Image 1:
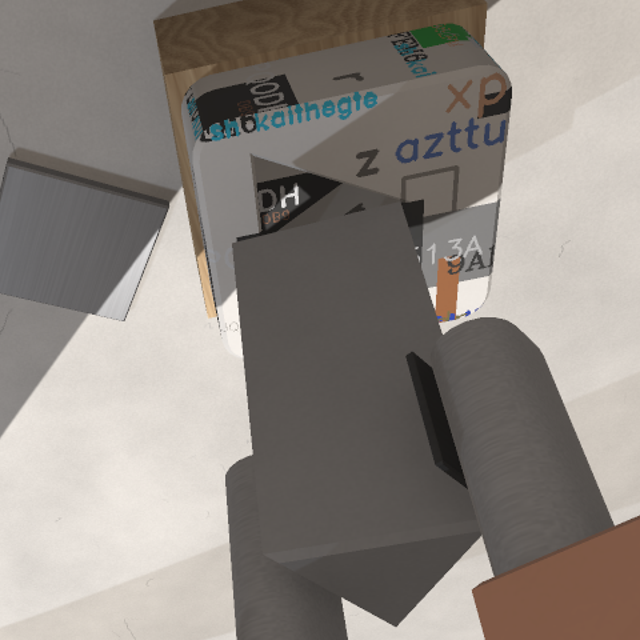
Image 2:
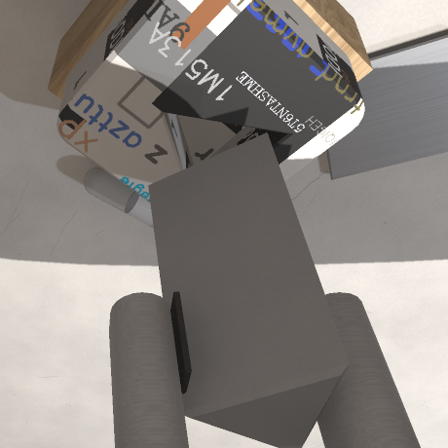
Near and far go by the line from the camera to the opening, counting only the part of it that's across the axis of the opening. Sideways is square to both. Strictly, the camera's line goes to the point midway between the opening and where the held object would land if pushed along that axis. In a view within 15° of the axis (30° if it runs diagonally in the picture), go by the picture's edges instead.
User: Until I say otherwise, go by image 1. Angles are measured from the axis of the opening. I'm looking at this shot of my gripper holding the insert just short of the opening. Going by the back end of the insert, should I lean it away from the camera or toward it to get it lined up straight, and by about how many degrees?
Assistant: Toward the camera, 3°
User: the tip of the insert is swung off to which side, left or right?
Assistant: right
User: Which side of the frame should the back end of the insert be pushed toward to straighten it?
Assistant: Right
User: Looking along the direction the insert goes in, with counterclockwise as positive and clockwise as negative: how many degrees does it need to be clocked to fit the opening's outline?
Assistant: -37°
